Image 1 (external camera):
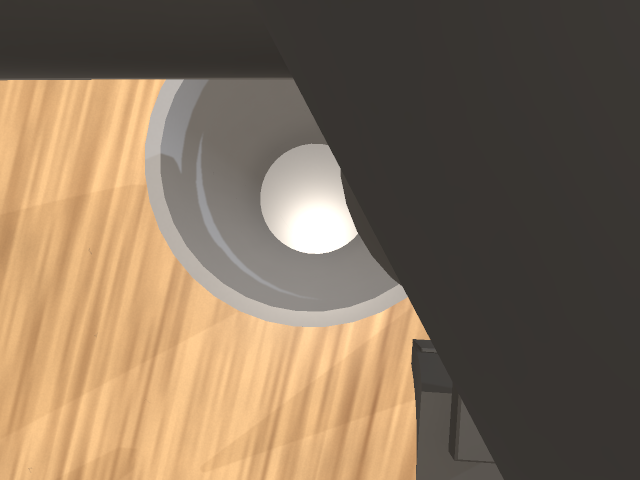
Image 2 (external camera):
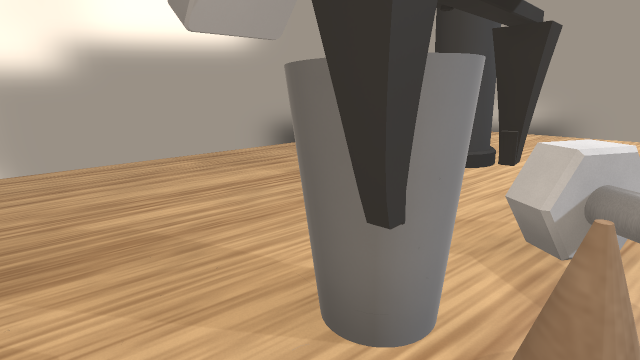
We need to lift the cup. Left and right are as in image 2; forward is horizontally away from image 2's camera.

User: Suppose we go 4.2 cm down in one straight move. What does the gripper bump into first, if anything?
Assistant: The cup
